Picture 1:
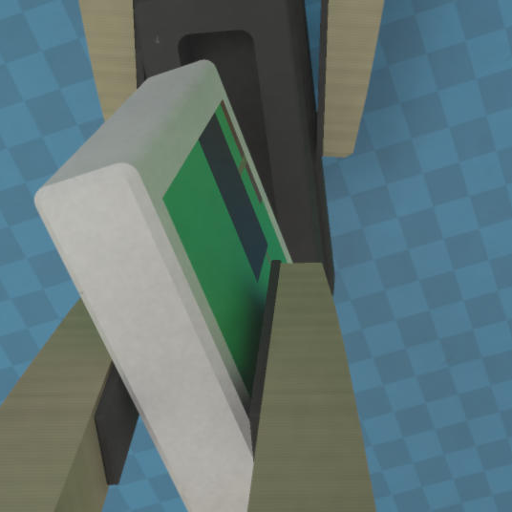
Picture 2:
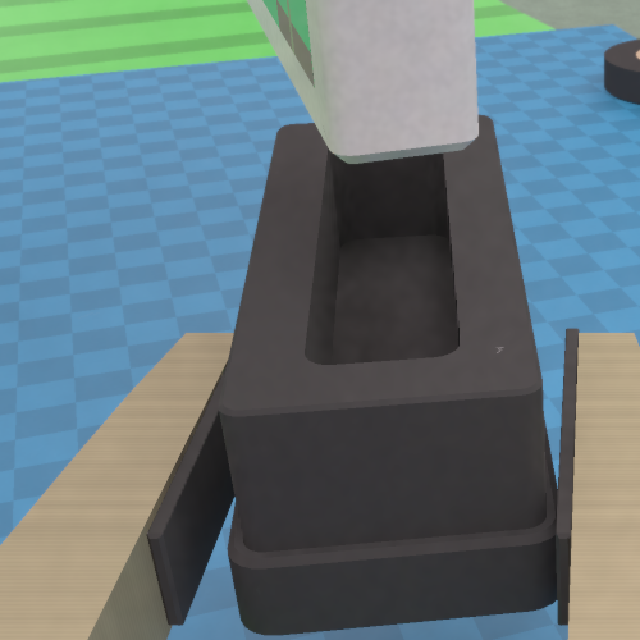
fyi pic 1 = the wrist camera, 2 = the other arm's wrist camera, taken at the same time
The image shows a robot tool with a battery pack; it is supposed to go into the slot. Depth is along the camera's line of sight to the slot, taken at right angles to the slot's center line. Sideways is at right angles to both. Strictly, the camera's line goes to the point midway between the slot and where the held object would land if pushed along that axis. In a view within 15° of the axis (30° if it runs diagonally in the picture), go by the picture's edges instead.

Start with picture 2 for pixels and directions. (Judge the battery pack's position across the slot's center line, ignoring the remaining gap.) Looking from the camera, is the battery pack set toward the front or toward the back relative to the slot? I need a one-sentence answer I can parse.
It is set toward the back.
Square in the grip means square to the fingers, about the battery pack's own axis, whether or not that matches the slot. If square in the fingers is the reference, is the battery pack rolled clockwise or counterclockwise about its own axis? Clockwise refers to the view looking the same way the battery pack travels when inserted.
Counterclockwise
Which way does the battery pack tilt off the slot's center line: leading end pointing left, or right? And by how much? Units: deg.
Left, 0.8 degrees
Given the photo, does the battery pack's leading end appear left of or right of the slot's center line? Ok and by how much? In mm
Left, 2.2 mm
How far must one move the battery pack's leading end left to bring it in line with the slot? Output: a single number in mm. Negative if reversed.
-2.2
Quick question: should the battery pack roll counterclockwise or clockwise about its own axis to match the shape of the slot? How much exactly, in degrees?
Clockwise, 13.3 degrees
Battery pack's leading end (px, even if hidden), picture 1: (237,213)
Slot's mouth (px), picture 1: (235,177)
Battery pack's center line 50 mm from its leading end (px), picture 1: (184,351)
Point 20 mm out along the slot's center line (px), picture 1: (221,214)
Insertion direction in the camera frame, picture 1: [-0.01, -0.41, 0.91]
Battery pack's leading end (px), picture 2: (345,65)
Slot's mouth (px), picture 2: (384,229)
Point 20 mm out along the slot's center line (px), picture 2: (366,45)
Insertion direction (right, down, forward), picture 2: [0.00, 0.86, 0.52]
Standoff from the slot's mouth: 17.8 mm
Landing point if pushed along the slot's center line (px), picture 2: (363,227)
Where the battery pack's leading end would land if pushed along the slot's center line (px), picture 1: (248,181)
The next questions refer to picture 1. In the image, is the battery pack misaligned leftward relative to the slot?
No
